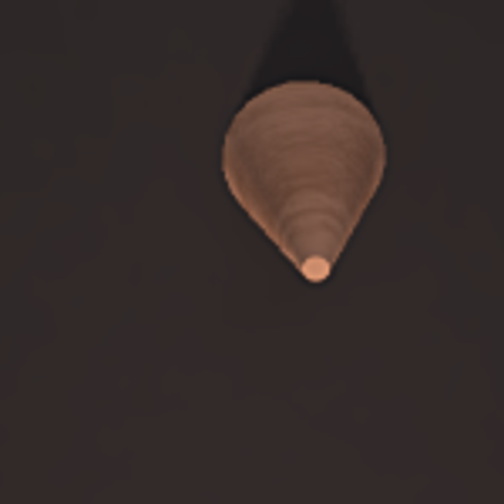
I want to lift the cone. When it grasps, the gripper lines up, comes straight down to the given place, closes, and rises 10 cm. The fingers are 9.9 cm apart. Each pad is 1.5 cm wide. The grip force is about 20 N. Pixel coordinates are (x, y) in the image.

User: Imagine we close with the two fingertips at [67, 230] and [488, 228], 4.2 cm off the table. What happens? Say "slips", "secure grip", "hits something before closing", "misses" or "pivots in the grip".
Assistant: secure grip
